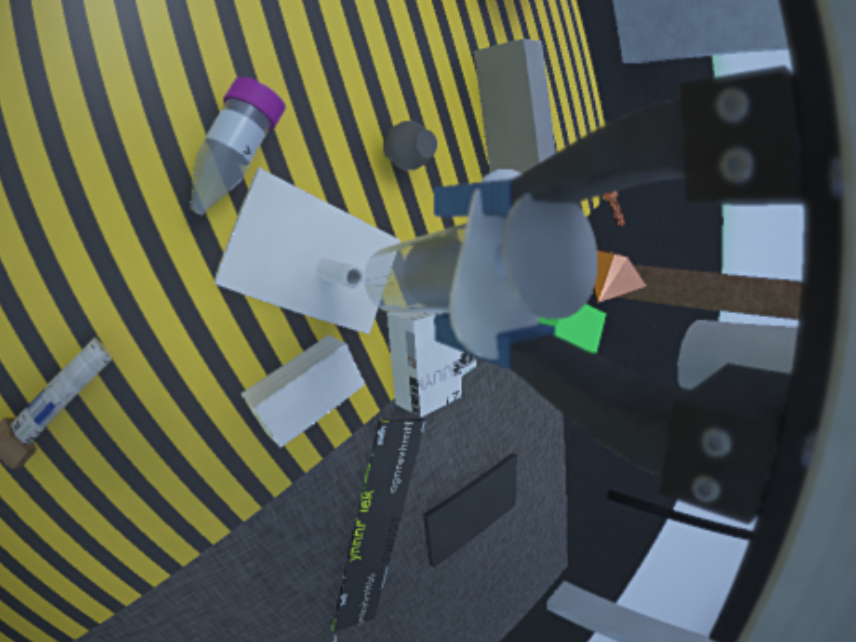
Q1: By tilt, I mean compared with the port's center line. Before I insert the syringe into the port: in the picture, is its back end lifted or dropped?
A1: Lifted
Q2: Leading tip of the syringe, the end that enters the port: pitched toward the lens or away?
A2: Away
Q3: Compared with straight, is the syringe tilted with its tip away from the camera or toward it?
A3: It's tilted with its tip away from the camera.
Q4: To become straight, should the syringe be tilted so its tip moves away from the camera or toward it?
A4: It should be tilted so its tip moves toward the camera.
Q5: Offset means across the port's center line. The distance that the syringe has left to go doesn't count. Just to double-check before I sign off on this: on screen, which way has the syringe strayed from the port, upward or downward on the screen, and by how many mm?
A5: Downward, 1 mm
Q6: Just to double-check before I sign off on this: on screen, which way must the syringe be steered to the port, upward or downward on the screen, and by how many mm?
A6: Upward, 1 mm
